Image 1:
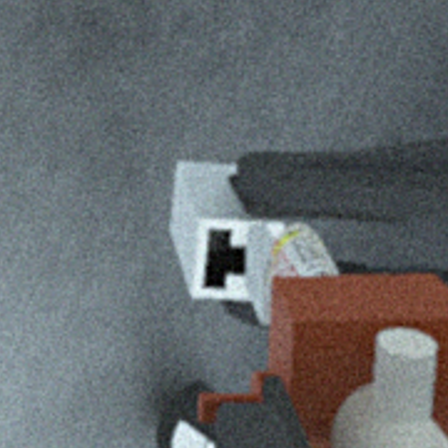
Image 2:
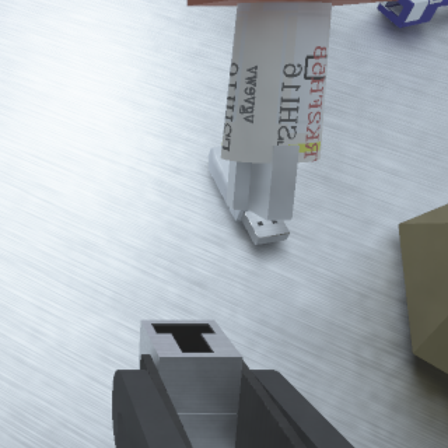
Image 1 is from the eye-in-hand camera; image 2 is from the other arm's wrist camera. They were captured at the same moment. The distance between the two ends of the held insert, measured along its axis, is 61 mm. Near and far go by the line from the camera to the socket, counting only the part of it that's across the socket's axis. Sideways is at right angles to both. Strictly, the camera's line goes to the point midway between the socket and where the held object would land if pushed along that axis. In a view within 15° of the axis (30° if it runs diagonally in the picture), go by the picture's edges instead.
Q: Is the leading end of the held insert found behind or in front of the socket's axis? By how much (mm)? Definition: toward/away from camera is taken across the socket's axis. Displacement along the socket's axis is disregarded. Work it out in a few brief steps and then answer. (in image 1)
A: Image 1: tip at (279, 253), socket at (237, 260)
Image 2: tip at (265, 212), socket at (188, 337)
Let g be the gap along the axis, d the offset away from image 1's camera, and s the offset to the right in image 1
s ≈ 6.3 mm
In image 1 it looks 1.3 mm out along the axis: 0.44 g + 0.9 d - 0.03 s = 1.3
In image 2 it looks 22.9 mm out along the axis: 0.9 g - 0.33 d - 0.29 s = 22.9
Solving: g = 23.8 mm, d = -10.0 mm
Final answer: 10.0 mm in front
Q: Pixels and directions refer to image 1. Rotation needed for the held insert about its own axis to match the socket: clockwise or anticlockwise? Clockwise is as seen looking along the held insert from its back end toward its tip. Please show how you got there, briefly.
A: Across its tip, its midline runs from (247, 253) to (310, 252)
Matched to the socket, that would run from (247, 251) to (310, 255)
So it's rolled about 4° anticlockwise
Final answer: clockwise
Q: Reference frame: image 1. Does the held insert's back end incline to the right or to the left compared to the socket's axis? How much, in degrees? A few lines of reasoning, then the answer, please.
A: Tip at (279, 253)
30 mm back along its center line: (333, 354)
If it were straight, that would be at (333, 354)
The difference has a component of 0.0 px to the left
At about 8.41 px/mm, that's 0.0 / 8.41 = 0.0 mm
Its back end leans asin(0.0 / 30) = 0° that way
Final answer: 0°
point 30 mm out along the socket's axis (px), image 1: (275, 346)
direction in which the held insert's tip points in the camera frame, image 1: [0.01, -0.25, 0.97]
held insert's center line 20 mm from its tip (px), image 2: (275, 98)
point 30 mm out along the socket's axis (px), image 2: (199, 178)
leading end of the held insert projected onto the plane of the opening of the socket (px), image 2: (253, 338)
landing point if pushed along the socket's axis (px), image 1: (247, 195)
